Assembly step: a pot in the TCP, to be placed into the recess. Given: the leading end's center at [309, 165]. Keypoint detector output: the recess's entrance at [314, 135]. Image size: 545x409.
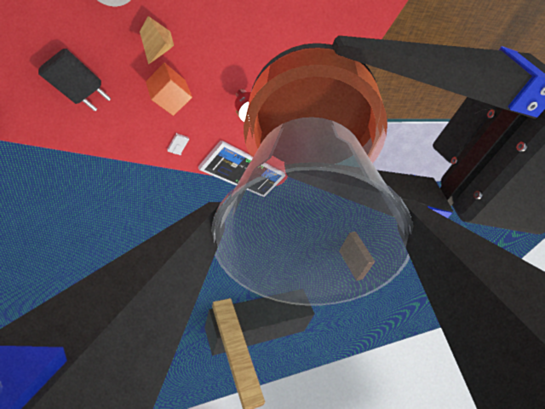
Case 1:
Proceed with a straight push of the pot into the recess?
Yes. It's lined up and straight, so push it straight in.
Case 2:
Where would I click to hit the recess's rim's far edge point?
[315, 182]
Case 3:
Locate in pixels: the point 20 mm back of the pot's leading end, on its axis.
[309, 198]
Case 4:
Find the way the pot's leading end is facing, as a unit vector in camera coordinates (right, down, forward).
[0.07, -0.67, 0.74]
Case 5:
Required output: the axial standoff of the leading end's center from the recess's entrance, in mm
26.3
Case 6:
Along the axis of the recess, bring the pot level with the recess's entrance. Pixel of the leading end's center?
[309, 130]
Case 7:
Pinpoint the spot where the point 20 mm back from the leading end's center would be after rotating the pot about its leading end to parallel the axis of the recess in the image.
[309, 198]
